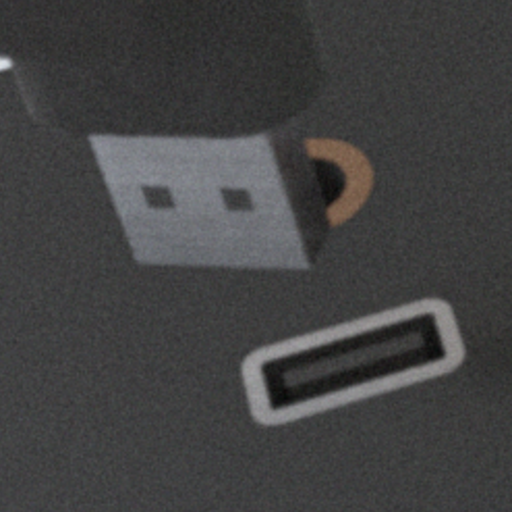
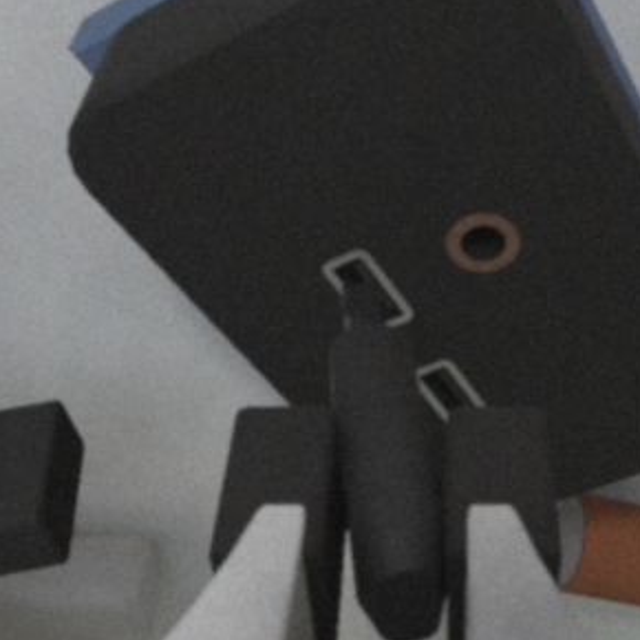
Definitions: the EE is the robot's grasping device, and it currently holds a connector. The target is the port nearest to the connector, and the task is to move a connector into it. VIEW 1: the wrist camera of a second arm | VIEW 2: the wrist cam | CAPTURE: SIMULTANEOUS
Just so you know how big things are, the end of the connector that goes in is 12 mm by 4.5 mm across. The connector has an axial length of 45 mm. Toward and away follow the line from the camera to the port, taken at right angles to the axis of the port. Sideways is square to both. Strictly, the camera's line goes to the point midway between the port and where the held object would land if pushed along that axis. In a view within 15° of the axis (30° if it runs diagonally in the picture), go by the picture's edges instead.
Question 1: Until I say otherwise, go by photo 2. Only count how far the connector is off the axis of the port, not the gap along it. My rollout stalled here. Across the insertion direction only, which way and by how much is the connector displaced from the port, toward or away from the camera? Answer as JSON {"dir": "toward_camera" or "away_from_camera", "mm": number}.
{"dir": "toward_camera", "mm": 5}
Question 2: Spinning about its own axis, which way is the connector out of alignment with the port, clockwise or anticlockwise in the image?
It's out clockwise.
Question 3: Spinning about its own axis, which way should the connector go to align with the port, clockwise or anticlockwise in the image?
It should go anticlockwise.
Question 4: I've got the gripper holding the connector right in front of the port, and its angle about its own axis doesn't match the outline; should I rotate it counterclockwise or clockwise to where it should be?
Rotate it 29° counterclockwise.
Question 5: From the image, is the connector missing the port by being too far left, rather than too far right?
Yes
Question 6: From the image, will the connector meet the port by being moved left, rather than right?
No
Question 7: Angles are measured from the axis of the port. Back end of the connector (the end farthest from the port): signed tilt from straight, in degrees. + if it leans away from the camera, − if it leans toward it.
-5°
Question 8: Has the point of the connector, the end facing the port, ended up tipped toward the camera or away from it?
Away from it
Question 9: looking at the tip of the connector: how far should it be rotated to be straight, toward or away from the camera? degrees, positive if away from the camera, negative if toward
-5°
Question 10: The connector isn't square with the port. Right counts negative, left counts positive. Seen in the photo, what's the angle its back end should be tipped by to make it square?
9°
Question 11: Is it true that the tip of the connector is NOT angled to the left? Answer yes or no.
no
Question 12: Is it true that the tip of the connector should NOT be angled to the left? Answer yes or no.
yes
